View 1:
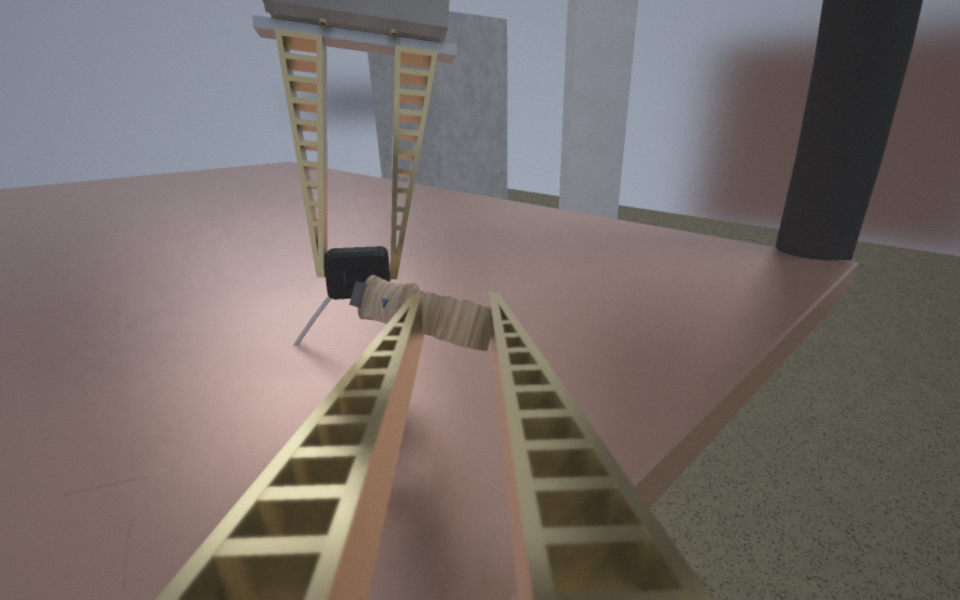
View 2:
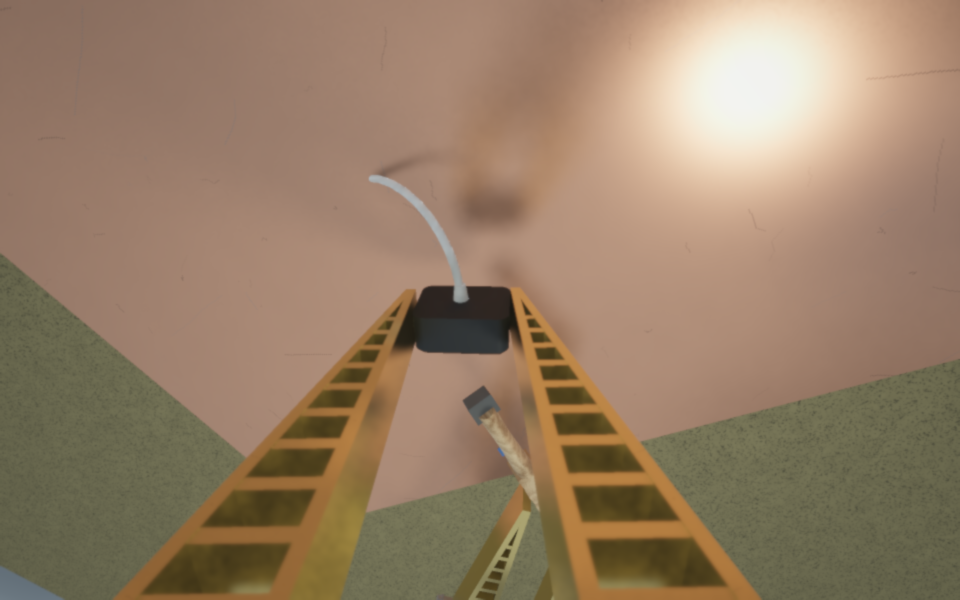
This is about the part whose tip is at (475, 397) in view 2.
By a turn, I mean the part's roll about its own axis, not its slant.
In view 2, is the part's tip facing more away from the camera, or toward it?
toward

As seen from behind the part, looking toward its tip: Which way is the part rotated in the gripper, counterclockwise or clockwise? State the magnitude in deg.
clockwise, 22 deg

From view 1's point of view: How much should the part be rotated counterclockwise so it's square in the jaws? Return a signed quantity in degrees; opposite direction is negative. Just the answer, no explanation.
22
